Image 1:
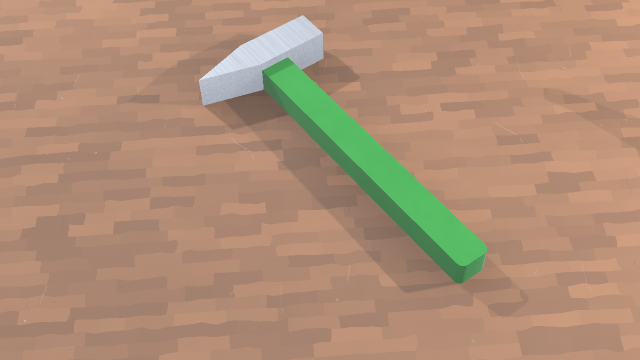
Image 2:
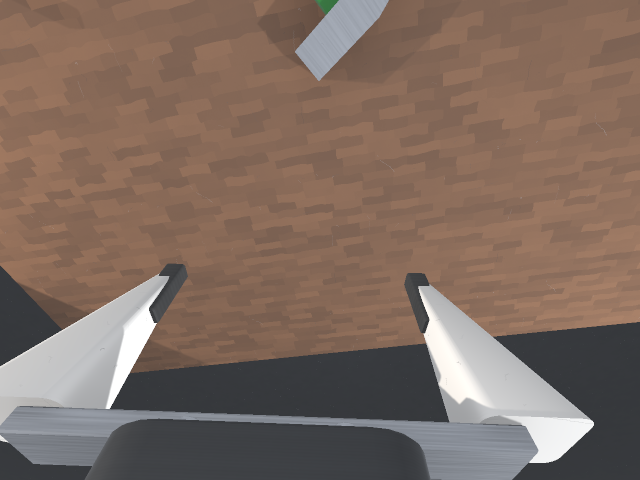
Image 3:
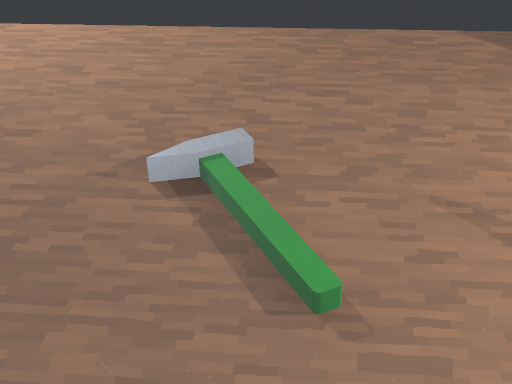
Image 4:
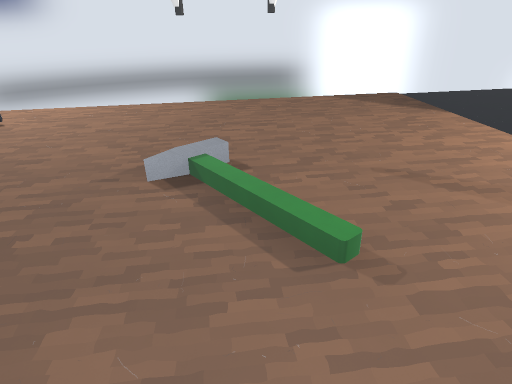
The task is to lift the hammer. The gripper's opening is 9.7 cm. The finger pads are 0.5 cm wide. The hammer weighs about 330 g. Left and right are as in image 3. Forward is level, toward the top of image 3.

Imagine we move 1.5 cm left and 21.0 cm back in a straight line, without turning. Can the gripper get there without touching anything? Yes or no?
Yes
